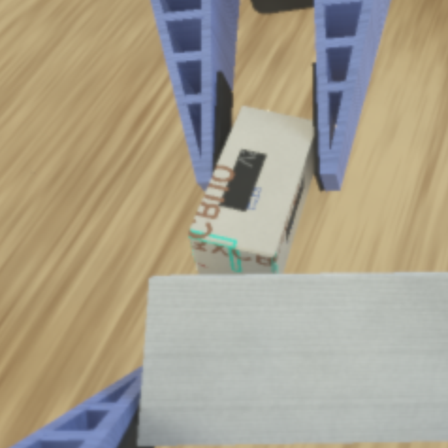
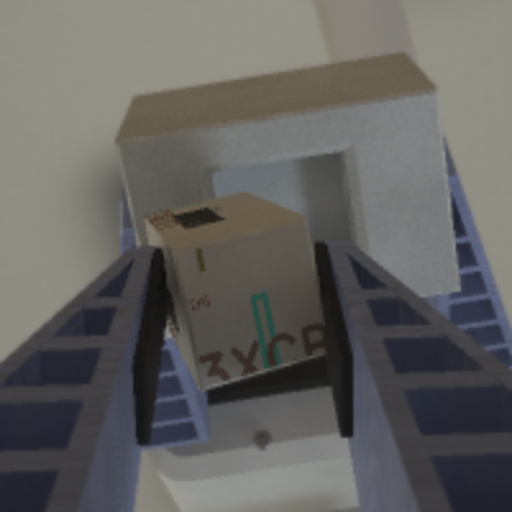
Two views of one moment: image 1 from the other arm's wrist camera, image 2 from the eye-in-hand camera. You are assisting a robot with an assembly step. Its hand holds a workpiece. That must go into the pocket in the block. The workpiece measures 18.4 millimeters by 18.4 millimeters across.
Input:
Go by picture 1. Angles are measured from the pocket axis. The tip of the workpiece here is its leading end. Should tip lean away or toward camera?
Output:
away
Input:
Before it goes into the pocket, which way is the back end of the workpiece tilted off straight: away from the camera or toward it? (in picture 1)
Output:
The back end is tilted 14° away from the camera.
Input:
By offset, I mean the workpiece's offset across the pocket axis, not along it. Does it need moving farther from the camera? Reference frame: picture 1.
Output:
No.
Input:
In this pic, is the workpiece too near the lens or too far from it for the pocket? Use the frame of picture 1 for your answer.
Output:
Too far
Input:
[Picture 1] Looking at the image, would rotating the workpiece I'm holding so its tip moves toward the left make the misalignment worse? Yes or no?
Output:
Yes
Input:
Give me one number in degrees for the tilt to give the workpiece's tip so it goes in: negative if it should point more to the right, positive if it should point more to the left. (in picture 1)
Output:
-16°
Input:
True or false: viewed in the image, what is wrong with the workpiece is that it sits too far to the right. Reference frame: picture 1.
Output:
False
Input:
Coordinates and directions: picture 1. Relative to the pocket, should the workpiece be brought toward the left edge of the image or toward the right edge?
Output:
It should be brought toward the right edge.
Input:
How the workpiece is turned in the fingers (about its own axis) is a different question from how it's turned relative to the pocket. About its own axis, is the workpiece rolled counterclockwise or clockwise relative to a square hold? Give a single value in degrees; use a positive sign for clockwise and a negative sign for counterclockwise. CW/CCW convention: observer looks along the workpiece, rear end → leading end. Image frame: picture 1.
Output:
-10
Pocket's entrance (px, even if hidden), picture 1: x=304, y=293
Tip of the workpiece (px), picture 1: x=233, y=268
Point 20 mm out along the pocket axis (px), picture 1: x=304, y=204
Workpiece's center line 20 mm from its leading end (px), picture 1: x=260, y=195
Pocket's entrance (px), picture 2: x=288, y=227
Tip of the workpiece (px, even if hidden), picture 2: x=204, y=254
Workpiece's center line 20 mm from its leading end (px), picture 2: x=227, y=276
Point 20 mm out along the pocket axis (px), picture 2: x=296, y=283
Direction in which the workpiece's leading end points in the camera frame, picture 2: [-0.24, 0.08, 0.97]
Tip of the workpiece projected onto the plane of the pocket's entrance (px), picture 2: x=205, y=239
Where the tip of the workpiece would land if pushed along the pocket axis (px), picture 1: x=232, y=295
